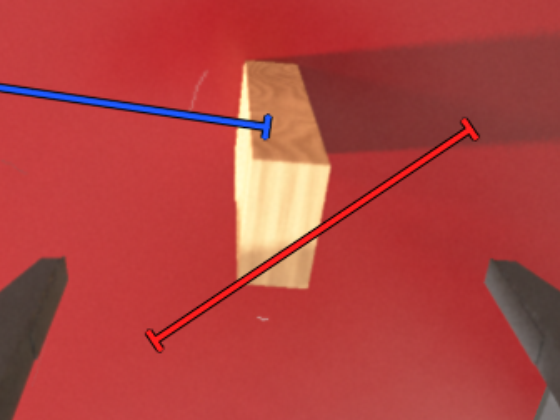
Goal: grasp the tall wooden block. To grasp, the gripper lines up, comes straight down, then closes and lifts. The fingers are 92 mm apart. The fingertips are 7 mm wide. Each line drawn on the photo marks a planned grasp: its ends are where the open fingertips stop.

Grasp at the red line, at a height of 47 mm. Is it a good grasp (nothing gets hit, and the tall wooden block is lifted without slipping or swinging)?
No.
